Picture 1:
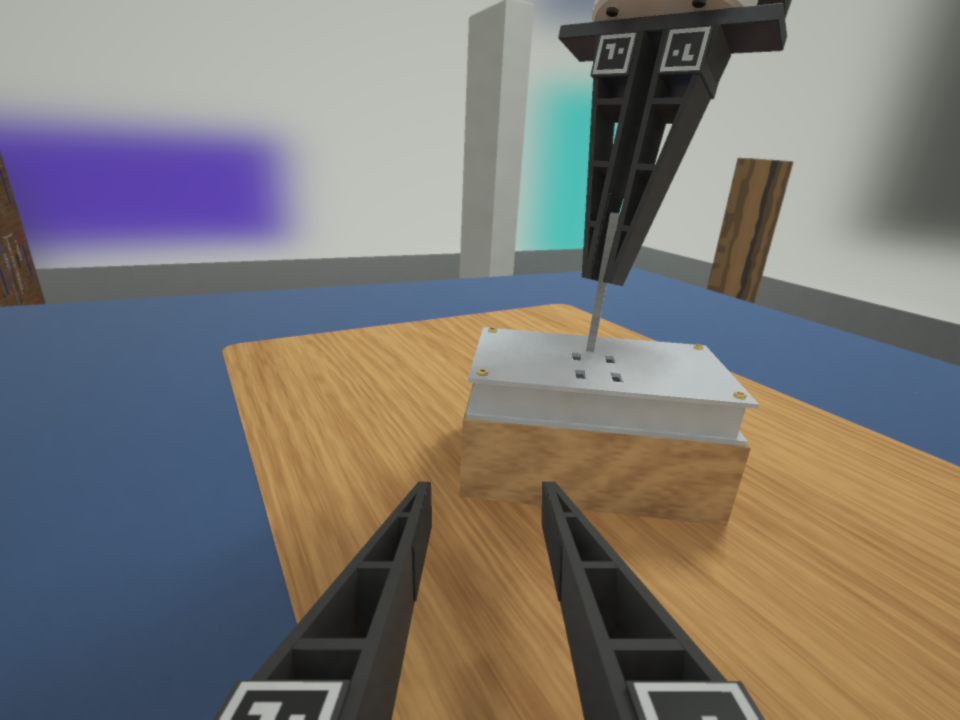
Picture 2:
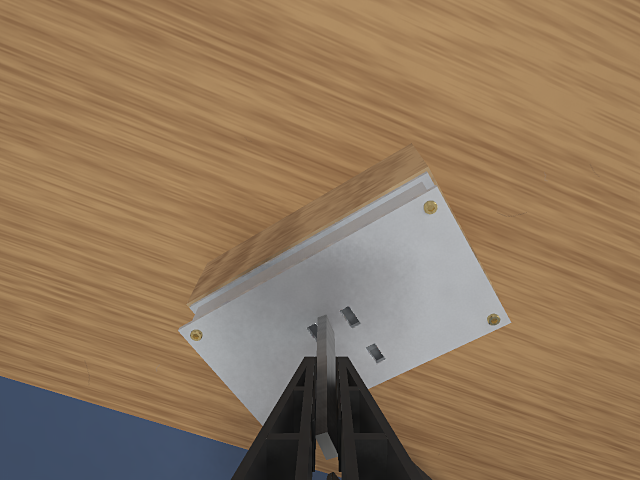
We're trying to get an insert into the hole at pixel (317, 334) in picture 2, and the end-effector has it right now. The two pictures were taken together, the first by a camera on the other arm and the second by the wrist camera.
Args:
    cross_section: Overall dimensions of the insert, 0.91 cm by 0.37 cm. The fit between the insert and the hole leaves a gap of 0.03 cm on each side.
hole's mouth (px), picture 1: [576, 356]
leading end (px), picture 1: [590, 349]
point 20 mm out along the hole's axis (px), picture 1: [582, 316]
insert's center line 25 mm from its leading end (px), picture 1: [599, 298]
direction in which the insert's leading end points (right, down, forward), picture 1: [-0.09, 0.93, 0.34]
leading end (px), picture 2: [326, 325]
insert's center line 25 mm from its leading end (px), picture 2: [326, 362]
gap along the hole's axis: 3 mm
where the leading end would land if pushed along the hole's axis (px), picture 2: [326, 321]
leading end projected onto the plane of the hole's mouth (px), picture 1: [589, 354]
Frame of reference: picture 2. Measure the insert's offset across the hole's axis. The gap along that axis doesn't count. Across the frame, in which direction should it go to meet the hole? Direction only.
left
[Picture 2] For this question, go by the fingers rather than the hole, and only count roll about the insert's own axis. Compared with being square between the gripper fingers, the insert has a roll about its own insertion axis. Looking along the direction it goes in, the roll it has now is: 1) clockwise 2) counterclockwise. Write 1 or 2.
2
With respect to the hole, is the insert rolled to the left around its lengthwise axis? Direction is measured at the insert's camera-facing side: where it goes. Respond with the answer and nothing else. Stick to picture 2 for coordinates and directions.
no
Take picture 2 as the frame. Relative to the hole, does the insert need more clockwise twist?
No.
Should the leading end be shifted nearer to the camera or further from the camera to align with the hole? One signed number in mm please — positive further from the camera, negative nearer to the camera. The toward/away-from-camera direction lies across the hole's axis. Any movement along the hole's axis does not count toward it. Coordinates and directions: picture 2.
7
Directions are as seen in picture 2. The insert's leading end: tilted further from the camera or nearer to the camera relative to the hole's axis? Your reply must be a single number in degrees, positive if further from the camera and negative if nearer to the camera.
3
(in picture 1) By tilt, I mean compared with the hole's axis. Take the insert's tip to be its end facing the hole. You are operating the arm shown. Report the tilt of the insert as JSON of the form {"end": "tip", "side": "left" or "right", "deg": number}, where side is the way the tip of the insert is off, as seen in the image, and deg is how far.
{"end": "tip", "side": "left", "deg": 2}
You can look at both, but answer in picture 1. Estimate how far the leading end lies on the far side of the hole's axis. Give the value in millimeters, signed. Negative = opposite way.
4
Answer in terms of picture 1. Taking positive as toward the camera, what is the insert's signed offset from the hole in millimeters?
-4 mm
